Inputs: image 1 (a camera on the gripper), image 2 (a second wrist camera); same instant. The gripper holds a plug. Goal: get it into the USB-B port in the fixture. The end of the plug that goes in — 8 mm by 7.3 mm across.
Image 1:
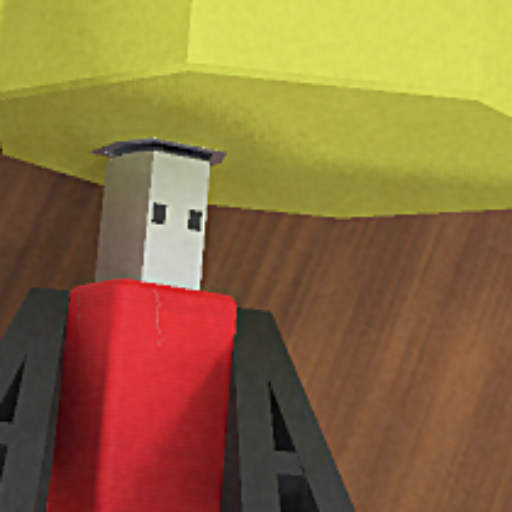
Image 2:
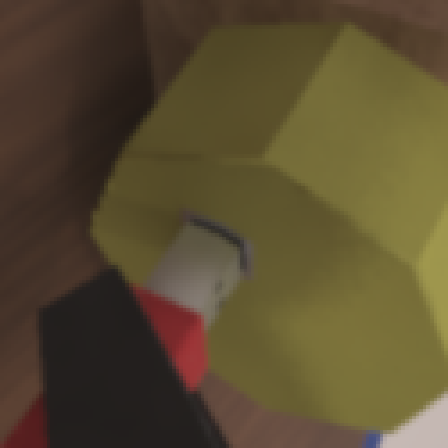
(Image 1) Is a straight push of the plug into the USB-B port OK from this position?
Yes. It's lined up and straight, so push it straight in.
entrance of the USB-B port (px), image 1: (164, 154)
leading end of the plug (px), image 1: (163, 160)
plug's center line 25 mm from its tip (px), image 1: (138, 441)
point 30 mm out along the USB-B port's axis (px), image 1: (134, 494)
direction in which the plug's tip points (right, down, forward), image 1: [0.11, -0.97, 0.24]
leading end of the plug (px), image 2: (215, 250)
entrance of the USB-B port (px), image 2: (217, 247)
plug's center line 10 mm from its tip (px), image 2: (175, 310)
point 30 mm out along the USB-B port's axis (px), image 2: (87, 436)
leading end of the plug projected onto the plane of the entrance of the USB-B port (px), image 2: (218, 247)
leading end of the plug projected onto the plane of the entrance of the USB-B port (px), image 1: (164, 154)
